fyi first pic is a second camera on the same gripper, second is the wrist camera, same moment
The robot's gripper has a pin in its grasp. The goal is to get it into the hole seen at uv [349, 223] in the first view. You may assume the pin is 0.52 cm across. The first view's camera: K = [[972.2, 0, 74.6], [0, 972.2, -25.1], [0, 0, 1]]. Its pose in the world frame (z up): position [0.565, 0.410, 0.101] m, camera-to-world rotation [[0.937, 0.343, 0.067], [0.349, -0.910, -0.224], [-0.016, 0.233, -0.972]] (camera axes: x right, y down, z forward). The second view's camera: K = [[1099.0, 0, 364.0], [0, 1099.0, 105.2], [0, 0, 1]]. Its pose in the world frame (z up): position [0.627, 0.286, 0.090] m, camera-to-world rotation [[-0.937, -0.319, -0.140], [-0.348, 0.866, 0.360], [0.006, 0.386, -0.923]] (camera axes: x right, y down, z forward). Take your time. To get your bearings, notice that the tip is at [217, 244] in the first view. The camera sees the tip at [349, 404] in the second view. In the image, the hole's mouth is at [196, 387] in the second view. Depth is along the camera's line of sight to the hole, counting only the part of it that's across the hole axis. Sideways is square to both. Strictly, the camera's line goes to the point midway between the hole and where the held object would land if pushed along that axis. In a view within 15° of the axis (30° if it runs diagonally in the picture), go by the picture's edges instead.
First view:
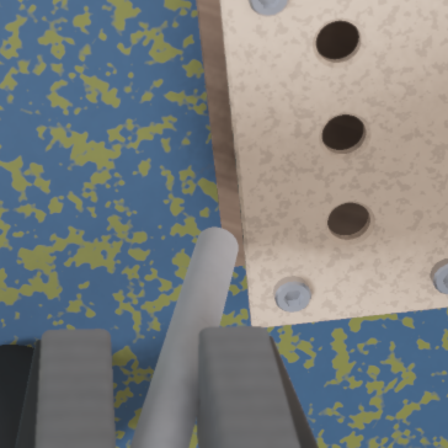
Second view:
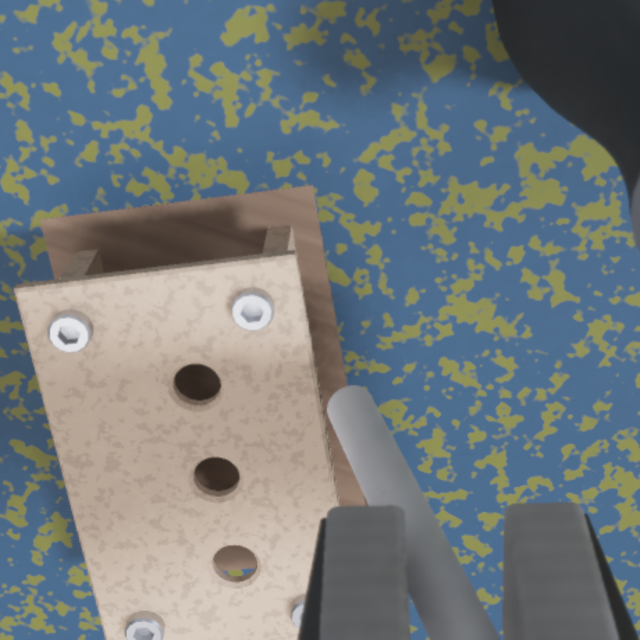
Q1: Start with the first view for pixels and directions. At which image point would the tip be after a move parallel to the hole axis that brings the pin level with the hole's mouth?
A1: [213, 226]

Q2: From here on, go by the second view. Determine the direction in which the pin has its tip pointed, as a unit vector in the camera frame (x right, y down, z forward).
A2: [-0.28, -0.30, 0.91]

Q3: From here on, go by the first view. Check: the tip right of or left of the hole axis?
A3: Left

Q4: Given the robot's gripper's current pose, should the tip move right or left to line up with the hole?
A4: Right

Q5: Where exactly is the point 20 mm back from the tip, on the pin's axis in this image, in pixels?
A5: [188, 347]

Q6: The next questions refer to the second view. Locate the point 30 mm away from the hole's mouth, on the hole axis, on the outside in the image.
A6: [145, 576]

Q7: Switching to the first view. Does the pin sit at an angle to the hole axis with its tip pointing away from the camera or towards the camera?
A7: Away

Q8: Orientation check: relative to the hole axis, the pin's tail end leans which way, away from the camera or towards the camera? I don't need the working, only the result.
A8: Towards

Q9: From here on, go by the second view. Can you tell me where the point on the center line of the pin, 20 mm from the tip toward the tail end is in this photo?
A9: [406, 521]

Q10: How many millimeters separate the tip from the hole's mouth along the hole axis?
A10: 4.1 mm

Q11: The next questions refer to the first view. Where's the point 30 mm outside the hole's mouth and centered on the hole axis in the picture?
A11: [429, 391]

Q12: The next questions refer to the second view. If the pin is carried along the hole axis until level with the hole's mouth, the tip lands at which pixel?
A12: [349, 384]

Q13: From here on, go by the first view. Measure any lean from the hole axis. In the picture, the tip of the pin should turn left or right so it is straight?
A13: left

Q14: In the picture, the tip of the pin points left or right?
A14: right
